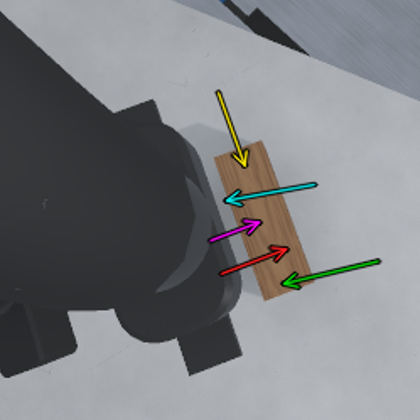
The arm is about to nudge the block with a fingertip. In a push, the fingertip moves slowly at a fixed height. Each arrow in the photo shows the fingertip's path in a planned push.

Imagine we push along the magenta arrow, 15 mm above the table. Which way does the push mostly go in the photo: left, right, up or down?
right

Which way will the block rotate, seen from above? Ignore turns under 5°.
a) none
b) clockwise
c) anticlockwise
a
